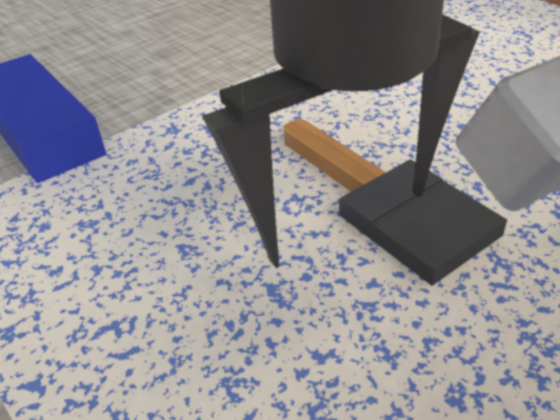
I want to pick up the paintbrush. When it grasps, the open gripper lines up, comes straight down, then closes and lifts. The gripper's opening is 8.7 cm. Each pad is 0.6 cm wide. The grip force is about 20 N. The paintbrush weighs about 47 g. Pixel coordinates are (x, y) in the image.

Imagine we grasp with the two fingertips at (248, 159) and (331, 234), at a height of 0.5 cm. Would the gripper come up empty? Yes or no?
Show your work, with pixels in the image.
Way in: clear.
Between the pads: nothing. They close 1.3 cm to the side of it.
Answer: Yes
